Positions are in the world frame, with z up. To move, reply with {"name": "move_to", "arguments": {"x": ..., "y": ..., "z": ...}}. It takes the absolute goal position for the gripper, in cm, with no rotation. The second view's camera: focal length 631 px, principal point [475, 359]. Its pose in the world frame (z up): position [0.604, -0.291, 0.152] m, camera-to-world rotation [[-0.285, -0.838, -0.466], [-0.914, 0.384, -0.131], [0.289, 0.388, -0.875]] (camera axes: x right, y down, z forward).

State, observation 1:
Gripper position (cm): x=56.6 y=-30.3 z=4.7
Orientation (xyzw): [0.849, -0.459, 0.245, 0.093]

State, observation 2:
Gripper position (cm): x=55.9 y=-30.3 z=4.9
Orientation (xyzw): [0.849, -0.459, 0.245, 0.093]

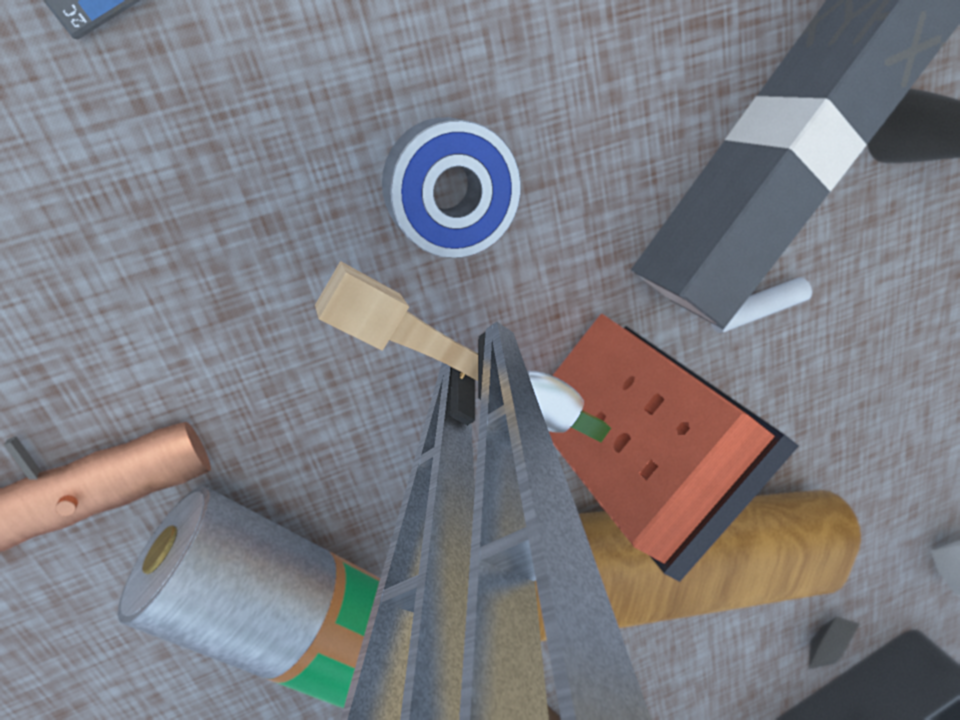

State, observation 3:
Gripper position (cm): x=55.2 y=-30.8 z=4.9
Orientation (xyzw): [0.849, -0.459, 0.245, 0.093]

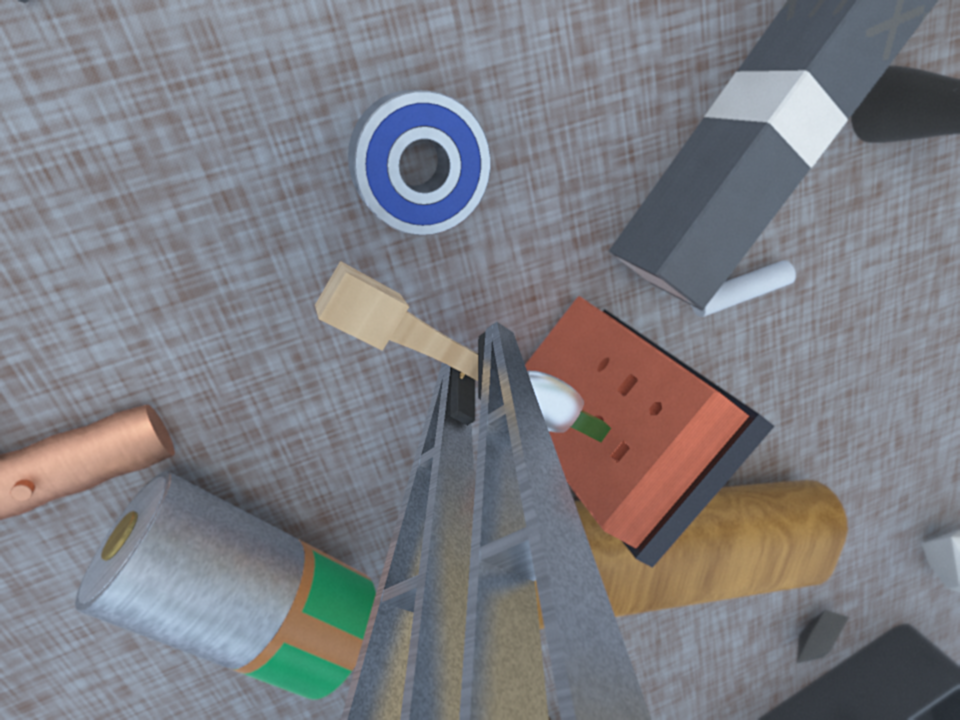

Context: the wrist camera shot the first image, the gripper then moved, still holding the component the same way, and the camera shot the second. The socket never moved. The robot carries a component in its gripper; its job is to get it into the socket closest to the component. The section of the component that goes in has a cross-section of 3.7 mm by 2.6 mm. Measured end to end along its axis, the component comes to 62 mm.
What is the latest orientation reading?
[0.849, -0.459, 0.245, 0.093]
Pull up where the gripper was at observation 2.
x=55.9 y=-30.3 z=4.9
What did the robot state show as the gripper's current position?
x=55.2 y=-30.8 z=4.9
